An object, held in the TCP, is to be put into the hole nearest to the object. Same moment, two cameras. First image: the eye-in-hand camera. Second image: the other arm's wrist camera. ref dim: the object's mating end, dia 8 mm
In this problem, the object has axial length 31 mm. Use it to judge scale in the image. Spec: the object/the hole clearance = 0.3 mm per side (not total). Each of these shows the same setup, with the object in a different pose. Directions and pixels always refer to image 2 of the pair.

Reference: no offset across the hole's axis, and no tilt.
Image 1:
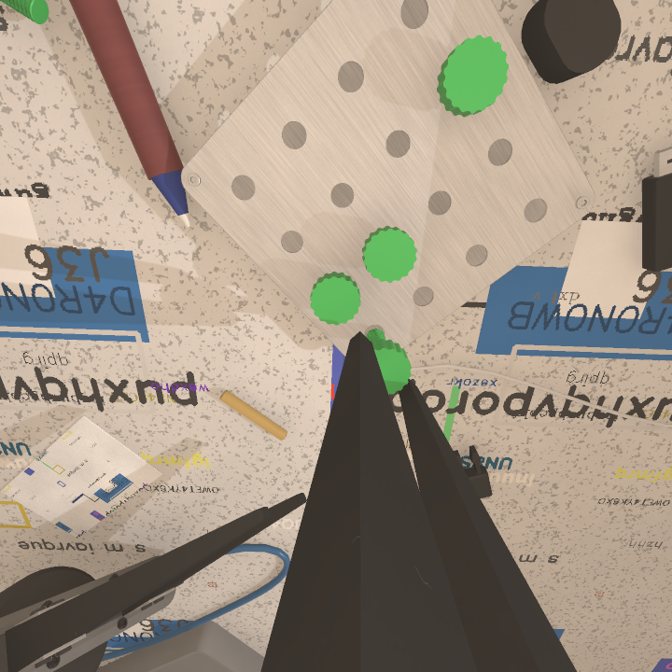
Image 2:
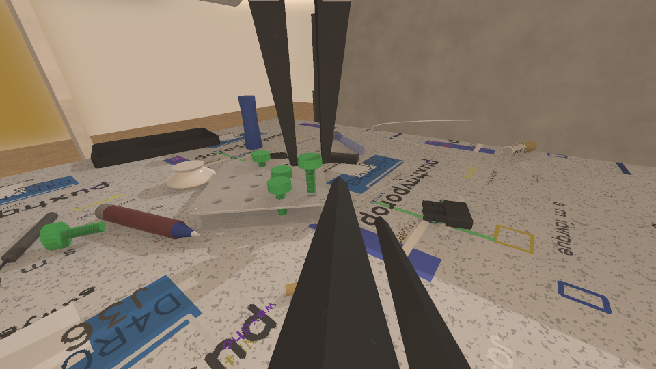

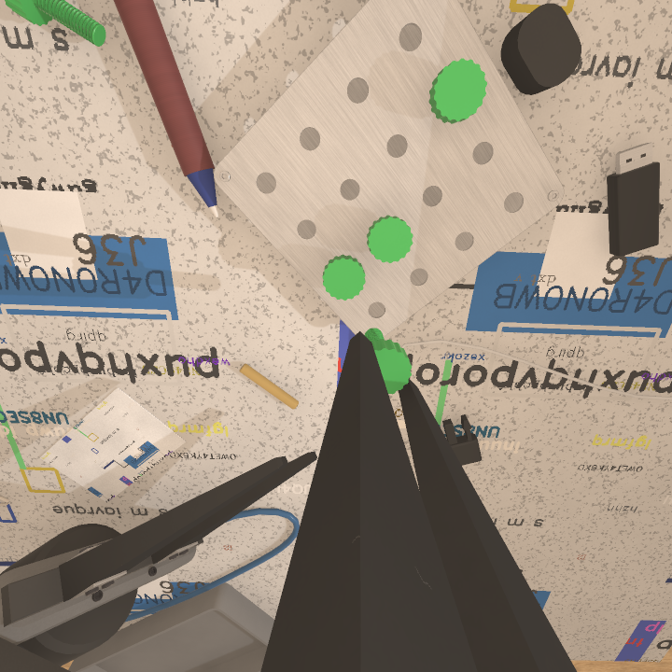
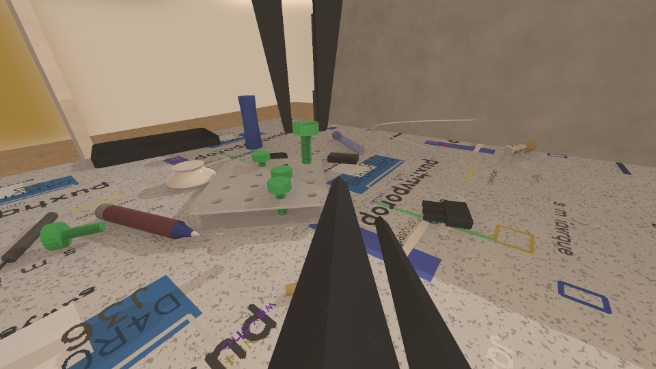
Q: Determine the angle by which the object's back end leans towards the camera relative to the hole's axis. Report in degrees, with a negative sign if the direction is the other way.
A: -1
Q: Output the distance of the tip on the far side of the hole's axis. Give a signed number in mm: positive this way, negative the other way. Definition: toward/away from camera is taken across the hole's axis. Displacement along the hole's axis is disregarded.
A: -4
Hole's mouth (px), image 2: (311, 194)

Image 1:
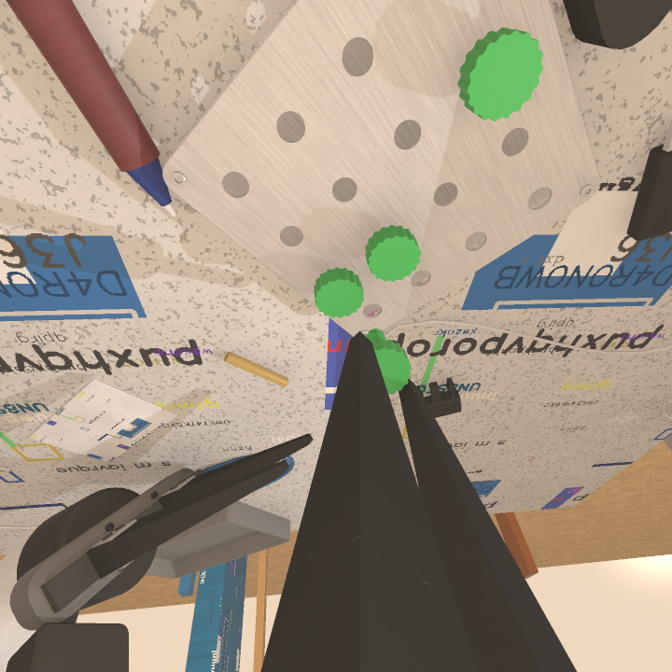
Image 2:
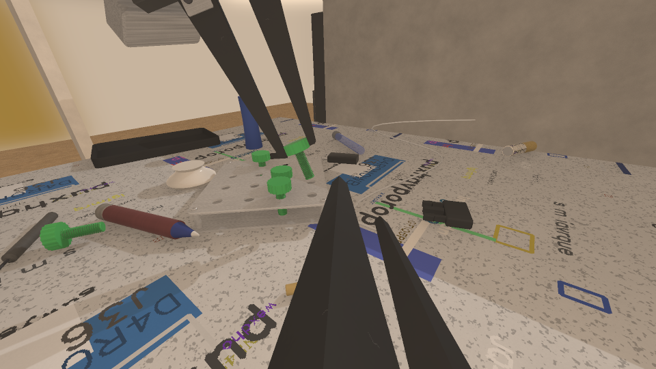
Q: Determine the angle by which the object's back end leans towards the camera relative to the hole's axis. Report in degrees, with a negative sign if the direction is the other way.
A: -10
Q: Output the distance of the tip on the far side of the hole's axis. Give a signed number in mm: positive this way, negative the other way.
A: -1
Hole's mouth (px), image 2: (311, 194)

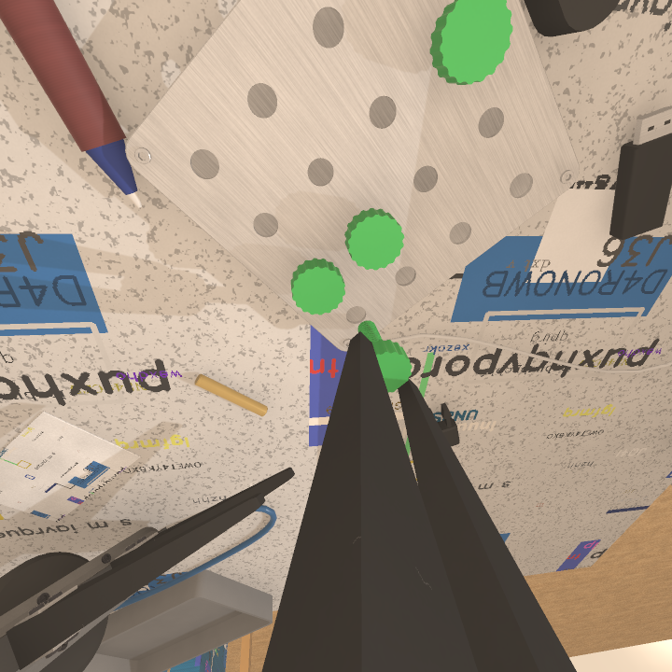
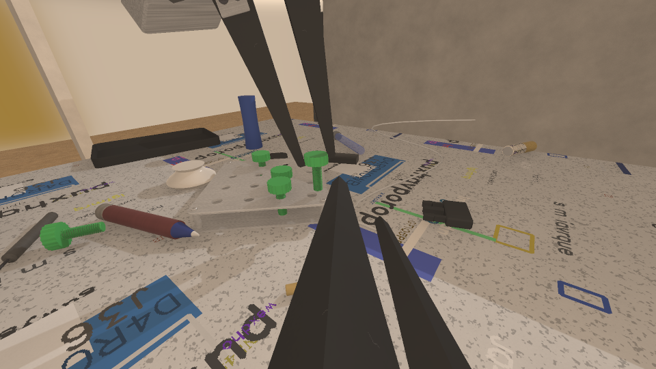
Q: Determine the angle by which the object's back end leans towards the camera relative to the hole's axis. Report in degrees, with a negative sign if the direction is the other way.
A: -1
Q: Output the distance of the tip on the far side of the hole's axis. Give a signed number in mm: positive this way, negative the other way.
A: 0
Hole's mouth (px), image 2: (311, 194)
